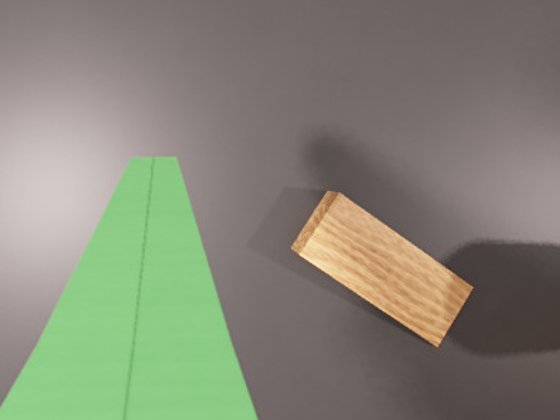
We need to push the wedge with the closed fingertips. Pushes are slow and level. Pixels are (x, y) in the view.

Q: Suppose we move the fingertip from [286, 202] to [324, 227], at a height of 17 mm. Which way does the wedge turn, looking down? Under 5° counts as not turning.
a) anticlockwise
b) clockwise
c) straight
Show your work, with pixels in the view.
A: In the view, it goes mostly right.
The center of mass is at [366, 257]. Projected to the push's height, it's at [372, 259].
The push's line passes through the center of mass.
Pushing right, through the center of mass, slides it with almost no turn.
Answer: c
